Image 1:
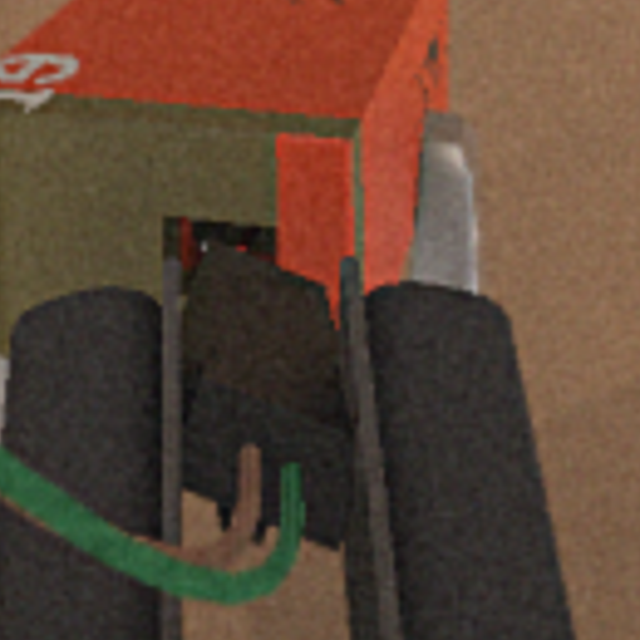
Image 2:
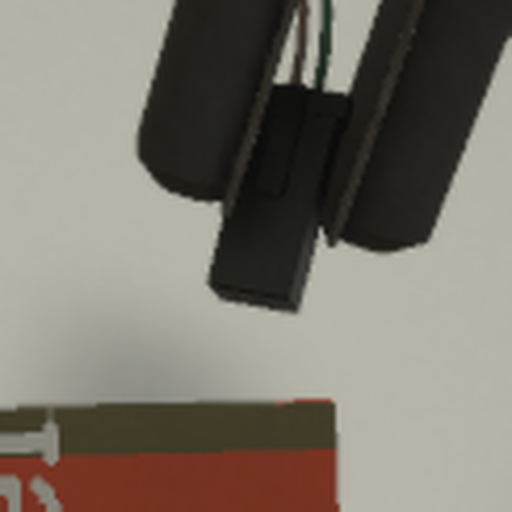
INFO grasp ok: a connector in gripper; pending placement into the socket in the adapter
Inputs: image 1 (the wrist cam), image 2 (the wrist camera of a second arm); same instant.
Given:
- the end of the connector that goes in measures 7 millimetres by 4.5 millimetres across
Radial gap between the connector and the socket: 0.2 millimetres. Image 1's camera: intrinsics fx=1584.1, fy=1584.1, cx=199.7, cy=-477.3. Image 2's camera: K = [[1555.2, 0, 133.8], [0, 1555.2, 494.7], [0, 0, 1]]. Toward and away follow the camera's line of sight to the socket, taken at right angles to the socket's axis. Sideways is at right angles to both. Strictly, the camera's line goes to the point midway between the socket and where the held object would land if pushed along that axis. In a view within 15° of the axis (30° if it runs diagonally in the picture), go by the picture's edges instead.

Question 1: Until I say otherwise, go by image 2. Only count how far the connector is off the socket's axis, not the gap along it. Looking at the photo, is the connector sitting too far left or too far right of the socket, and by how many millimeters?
Too far right, 3.9 mm
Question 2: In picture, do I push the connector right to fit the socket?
No
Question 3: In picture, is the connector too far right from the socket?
Yes
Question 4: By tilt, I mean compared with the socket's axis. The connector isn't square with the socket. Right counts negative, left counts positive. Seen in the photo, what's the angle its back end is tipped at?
-16°
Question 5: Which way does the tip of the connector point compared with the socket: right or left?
Left
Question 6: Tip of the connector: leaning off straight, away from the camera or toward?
Toward
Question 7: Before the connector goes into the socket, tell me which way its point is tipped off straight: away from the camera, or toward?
Toward
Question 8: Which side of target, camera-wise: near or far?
Far.
